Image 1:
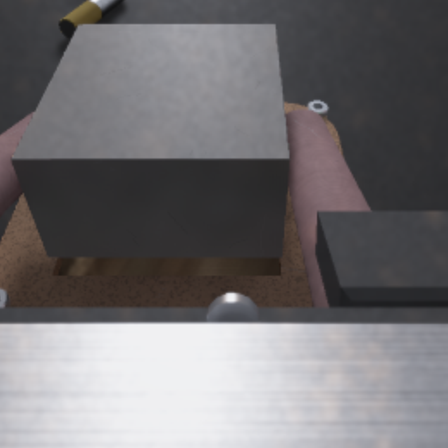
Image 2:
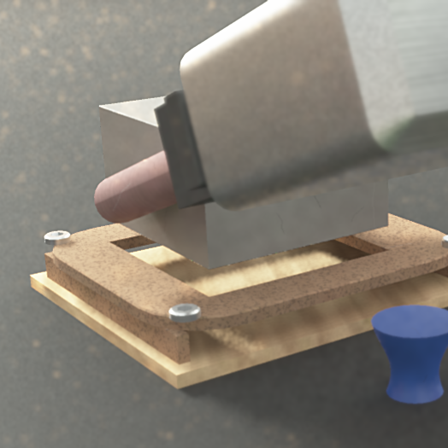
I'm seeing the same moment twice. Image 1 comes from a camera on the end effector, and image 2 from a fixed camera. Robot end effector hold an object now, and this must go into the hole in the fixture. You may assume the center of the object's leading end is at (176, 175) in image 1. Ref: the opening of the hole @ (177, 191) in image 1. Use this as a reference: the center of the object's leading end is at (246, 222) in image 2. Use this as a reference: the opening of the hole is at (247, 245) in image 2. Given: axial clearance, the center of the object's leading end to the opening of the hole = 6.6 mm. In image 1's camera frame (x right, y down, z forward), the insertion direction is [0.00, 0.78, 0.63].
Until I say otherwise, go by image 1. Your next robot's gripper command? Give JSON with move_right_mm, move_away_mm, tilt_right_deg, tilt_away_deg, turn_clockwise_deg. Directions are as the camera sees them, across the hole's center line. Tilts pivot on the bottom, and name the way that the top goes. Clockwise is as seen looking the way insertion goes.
{"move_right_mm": -0.2, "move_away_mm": 0.1, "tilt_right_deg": 0, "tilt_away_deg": 0, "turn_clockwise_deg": 0}

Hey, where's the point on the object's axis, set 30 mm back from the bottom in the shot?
(166, 85)

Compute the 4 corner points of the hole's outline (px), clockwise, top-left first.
(100, 129), (271, 129), (281, 275), (51, 275)

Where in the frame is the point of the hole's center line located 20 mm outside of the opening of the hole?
(171, 138)

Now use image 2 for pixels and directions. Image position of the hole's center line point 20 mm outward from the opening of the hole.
(243, 174)

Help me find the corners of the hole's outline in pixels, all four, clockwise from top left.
(108, 241), (276, 205), (389, 250), (209, 296)

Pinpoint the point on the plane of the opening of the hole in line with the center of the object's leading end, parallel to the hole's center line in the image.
(247, 245)

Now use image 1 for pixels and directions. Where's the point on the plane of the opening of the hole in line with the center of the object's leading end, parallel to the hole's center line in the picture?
(178, 191)
